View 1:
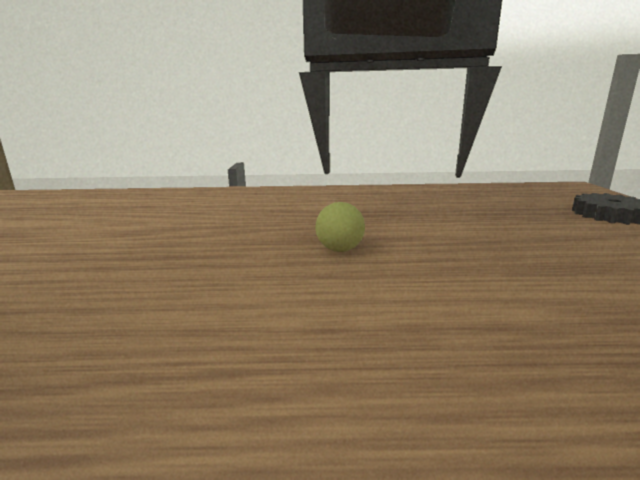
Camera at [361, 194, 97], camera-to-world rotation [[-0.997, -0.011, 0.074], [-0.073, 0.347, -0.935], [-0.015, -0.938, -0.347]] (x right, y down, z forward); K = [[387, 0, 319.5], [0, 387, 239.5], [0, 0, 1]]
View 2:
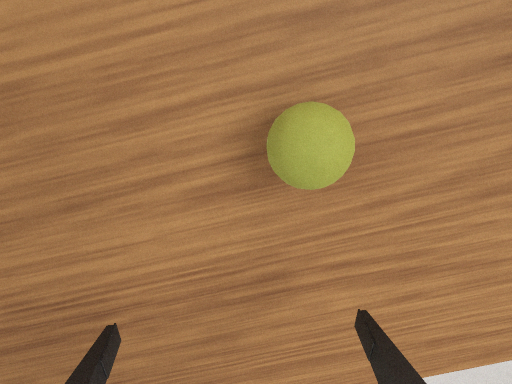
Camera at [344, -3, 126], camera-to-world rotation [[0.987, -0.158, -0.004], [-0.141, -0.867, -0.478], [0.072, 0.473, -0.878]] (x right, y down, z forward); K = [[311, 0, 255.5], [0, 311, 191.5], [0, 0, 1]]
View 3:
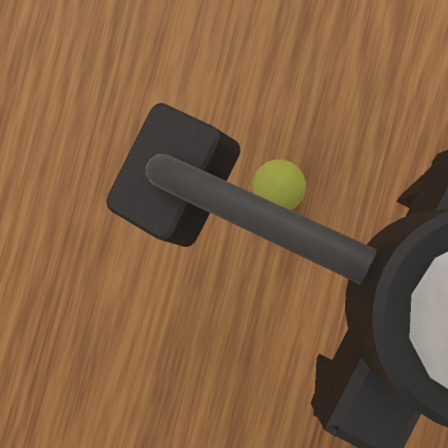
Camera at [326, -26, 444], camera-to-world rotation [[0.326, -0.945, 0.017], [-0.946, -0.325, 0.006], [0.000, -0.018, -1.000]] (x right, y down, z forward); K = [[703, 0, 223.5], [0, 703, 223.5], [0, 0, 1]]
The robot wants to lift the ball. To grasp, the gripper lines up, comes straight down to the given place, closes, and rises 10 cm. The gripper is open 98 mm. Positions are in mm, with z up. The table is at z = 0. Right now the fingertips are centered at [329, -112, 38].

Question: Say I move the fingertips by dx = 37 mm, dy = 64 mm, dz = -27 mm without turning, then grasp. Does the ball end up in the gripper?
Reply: Yes.
